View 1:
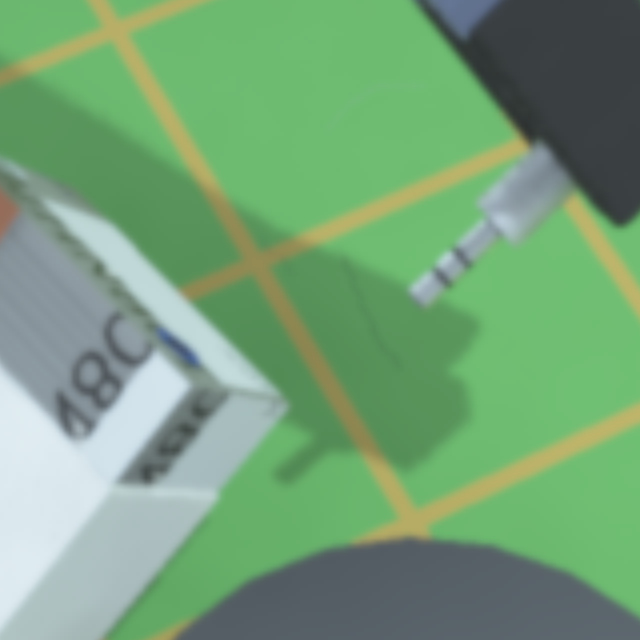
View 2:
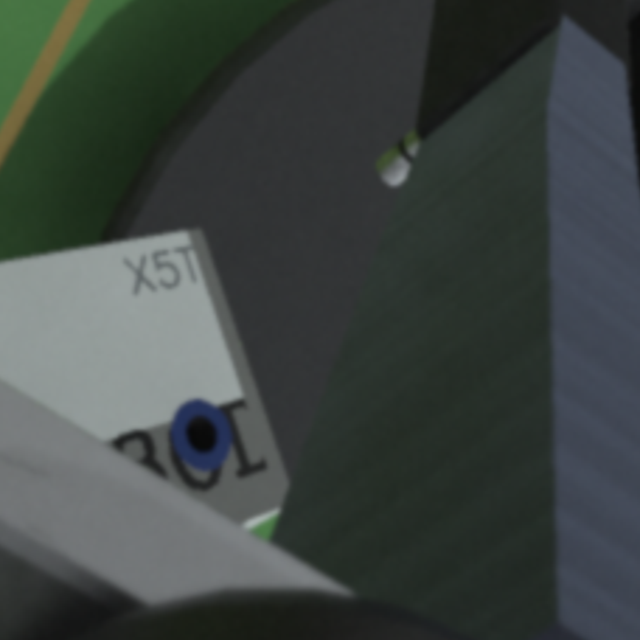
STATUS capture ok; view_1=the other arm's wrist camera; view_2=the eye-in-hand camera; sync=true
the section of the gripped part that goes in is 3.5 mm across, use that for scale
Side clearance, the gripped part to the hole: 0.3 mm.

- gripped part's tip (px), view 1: (415, 302)
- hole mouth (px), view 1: (179, 346)
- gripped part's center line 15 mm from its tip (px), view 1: (501, 220)
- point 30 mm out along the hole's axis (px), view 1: (325, 158)
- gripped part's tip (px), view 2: (385, 174)
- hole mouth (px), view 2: (201, 434)
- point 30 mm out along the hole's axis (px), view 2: (385, 316)
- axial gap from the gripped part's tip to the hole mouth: 23.1 mm
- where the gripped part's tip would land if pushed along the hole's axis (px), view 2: (258, 264)
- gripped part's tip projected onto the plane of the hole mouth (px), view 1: (305, 433)
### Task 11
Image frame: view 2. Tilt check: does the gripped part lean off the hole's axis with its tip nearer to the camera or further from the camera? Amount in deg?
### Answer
6° nearer
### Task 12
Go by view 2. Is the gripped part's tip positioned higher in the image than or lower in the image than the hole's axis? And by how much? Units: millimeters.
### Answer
11.9 mm higher
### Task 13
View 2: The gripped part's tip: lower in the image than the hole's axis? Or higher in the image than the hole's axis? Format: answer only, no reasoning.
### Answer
higher
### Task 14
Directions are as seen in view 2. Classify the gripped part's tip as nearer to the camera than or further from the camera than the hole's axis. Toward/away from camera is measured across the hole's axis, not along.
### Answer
further
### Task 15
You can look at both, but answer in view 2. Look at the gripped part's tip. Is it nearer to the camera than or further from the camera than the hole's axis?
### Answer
further
